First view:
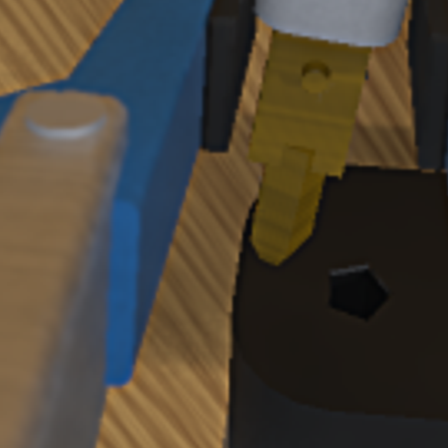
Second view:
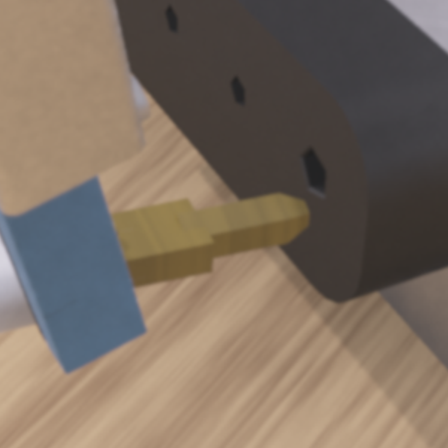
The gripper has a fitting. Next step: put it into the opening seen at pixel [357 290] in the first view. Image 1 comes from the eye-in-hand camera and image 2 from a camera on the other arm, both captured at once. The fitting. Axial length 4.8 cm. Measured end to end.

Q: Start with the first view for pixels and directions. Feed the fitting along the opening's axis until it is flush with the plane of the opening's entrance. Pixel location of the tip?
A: (271, 299)

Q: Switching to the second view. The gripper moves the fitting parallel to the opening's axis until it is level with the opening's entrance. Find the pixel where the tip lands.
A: (350, 198)

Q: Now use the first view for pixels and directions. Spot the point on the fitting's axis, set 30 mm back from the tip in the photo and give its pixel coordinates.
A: (321, 36)

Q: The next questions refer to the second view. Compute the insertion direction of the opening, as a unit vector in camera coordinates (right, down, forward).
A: [0.89, -0.30, 0.34]

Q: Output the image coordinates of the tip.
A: (304, 213)

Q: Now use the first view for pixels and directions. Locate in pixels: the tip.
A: (273, 252)

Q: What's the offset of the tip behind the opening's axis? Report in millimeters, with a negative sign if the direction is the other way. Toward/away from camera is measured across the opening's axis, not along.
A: -2

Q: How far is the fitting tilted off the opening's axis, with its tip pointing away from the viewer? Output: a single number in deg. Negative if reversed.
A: +1

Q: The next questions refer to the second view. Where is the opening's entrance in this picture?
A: (313, 172)

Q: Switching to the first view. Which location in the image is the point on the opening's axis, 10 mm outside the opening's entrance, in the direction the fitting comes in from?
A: (363, 225)

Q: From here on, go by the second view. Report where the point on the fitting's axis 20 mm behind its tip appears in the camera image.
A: (163, 242)

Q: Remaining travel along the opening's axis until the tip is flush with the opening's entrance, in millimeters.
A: 7 mm

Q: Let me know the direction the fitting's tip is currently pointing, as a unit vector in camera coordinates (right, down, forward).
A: [0.94, -0.21, 0.27]

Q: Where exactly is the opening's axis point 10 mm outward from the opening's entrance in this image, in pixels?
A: (250, 191)
